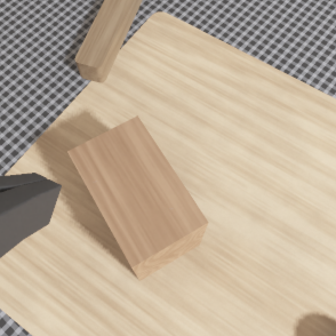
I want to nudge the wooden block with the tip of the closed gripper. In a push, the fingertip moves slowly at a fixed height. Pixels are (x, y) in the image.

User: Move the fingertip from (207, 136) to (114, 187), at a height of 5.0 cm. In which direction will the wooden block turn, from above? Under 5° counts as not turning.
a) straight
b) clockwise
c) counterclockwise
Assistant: c
